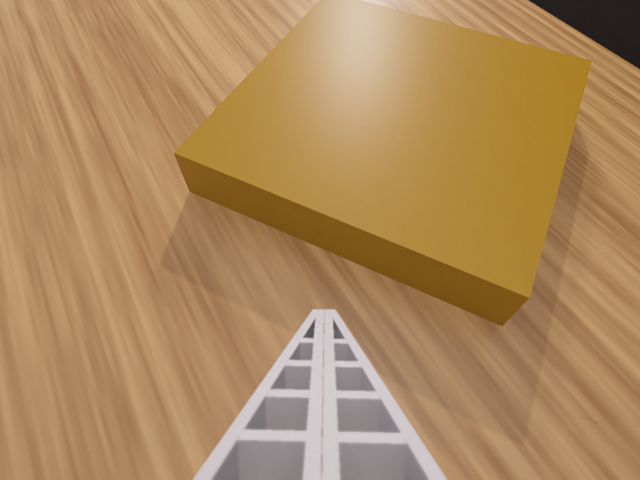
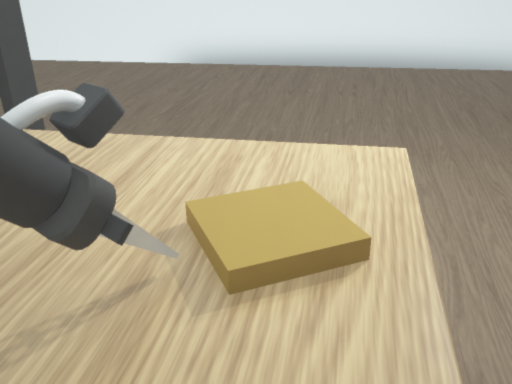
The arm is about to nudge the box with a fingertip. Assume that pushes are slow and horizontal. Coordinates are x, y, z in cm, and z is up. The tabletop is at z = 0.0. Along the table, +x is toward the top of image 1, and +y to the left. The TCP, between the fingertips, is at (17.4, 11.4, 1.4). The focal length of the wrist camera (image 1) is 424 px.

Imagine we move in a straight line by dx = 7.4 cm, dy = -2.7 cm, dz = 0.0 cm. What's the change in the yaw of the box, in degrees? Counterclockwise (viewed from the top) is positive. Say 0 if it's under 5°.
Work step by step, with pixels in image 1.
The push goes from (324, 316) to (385, 157).
In image 1, it goes mostly up.
The center of mass is at (396, 124). Projected to the push's height, it's at (397, 120).
The push's line passes through the center of mass.
Pushing up, through the center of mass, slides it with almost no turn.
Answer: 0
